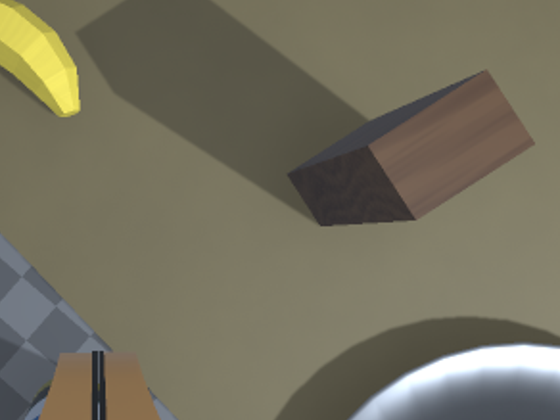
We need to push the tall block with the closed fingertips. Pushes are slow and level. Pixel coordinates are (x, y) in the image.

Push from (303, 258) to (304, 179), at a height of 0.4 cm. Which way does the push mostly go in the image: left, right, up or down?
up

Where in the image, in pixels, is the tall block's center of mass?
(389, 161)

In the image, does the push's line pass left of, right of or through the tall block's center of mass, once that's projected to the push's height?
Left of it

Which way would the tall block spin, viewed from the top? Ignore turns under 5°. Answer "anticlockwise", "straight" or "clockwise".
clockwise
